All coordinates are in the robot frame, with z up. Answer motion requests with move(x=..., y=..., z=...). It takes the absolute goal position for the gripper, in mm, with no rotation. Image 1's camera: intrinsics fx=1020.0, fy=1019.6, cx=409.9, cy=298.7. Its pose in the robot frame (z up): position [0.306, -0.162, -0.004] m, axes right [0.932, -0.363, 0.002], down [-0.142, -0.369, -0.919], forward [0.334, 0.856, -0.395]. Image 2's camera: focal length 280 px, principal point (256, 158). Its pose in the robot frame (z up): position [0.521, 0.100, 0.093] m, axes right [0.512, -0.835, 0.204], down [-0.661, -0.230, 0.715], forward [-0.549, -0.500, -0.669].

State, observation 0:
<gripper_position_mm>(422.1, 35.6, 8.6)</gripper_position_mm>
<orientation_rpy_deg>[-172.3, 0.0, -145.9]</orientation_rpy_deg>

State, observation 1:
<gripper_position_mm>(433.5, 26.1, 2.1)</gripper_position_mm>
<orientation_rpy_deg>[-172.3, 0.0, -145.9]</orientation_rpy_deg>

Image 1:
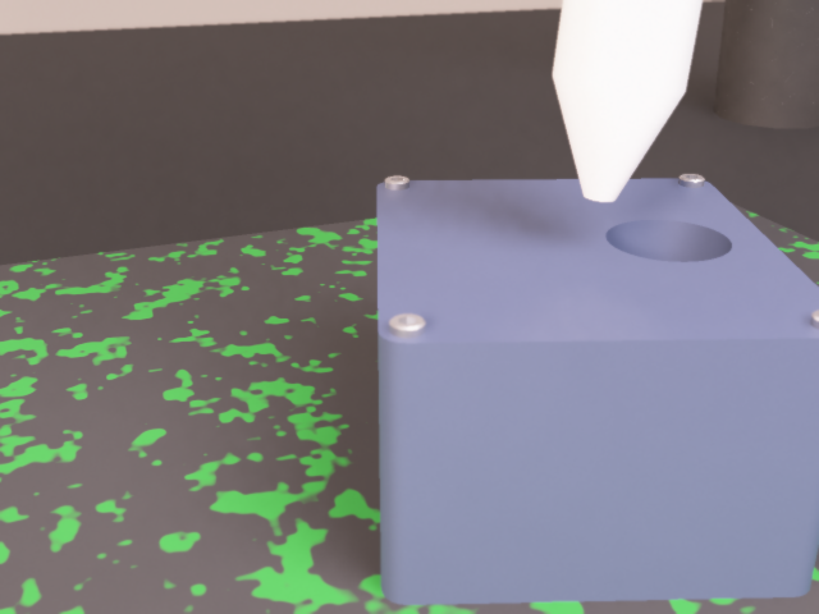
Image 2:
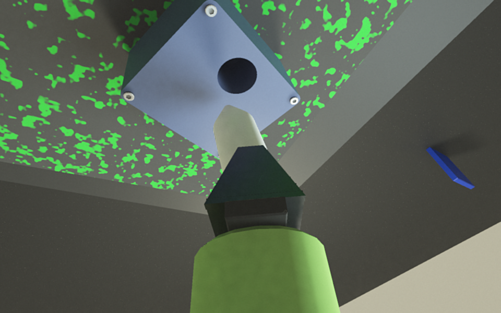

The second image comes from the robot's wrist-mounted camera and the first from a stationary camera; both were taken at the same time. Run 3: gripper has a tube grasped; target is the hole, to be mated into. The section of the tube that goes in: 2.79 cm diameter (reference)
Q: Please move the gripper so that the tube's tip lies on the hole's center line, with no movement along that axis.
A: move(x=453.5, y=27.0, z=2.1)
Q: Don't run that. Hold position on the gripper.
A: move(x=433.5, y=26.1, z=2.1)
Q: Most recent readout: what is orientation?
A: [-172.3, 0.0, -145.9]
